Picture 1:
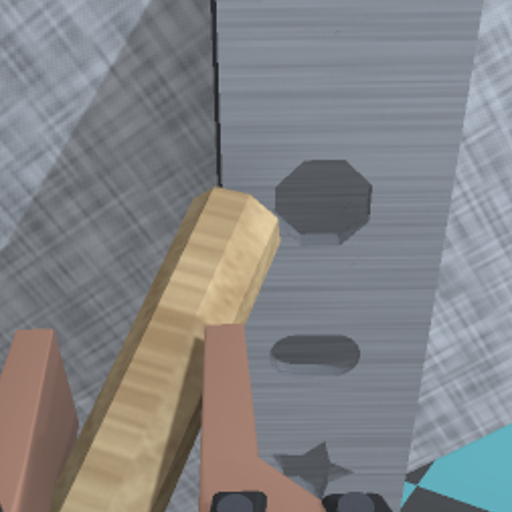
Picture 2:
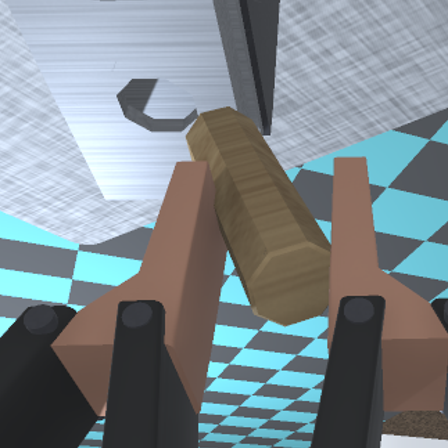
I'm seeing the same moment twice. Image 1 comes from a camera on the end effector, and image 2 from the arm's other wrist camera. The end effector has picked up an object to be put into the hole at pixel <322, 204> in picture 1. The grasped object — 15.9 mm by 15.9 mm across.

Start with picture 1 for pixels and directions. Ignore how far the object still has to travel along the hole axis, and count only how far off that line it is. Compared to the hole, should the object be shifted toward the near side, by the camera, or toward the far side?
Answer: Toward the far side, 3.6 mm.
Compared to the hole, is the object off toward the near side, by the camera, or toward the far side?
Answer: Toward the near side, 3.6 mm.
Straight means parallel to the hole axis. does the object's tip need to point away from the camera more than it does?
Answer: yes
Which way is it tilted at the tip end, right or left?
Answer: right
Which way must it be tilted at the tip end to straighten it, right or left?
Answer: left
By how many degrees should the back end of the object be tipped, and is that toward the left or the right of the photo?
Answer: 22°, toward the right.
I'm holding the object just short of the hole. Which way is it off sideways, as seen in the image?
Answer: Left.
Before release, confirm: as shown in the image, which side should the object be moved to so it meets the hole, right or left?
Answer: Right
